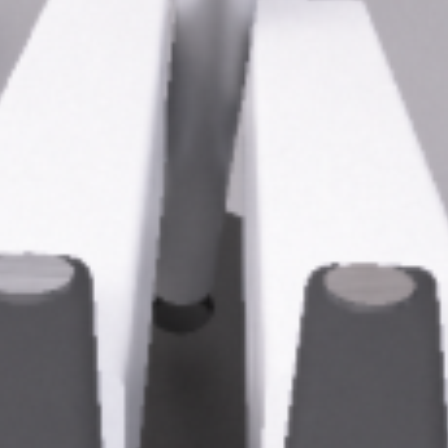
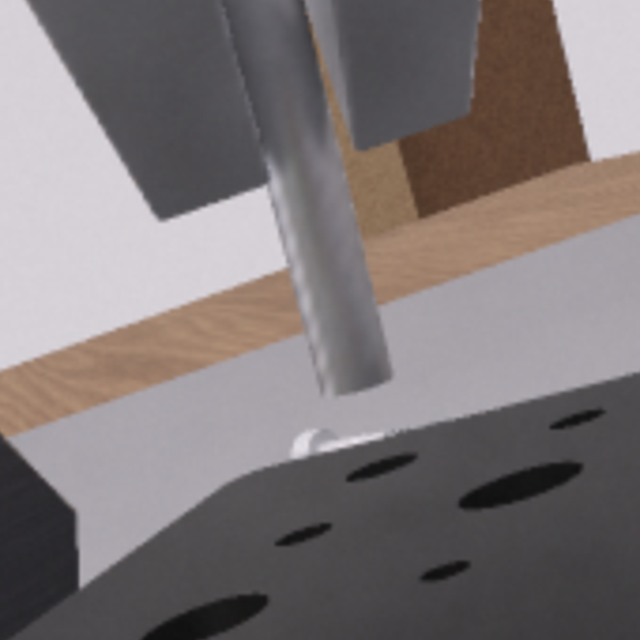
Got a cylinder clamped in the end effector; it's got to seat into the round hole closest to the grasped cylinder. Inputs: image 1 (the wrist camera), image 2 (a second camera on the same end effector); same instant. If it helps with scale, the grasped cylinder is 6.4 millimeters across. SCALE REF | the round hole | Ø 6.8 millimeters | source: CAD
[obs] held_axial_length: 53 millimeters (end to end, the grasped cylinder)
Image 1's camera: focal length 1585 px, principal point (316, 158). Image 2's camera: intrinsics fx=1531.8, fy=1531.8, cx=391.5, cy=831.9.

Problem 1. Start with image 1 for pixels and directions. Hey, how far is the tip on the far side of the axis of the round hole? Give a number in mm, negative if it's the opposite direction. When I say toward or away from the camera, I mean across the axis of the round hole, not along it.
-2
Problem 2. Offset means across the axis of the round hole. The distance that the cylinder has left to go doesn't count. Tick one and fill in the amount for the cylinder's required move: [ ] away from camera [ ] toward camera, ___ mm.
Away from camera, 2 mm
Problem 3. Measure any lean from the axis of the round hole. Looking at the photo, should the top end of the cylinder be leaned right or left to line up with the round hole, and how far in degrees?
Left, 3.5°
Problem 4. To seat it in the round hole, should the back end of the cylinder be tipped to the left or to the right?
left
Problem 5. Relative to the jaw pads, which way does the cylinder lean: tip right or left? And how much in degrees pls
left, 3.6 degrees
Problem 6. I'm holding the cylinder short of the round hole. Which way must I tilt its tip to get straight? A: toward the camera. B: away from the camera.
A
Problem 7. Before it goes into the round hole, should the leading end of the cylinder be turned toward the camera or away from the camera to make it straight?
toward
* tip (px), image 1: (181, 278)
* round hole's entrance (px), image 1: (180, 306)
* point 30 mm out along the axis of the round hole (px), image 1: (184, 104)
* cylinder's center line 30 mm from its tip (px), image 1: (208, 68)
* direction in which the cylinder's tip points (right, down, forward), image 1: [-0.14, 0.64, 0.75]
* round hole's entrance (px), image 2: (381, 467)
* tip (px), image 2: (357, 385)
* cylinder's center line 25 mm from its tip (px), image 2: (277, 66)
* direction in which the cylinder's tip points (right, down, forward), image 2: [0.24, 0.87, 0.42]
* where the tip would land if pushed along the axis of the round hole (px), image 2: (384, 470)
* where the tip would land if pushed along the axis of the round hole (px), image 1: (180, 323)
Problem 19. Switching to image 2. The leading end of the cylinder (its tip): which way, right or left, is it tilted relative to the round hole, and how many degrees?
Left, 3.6°
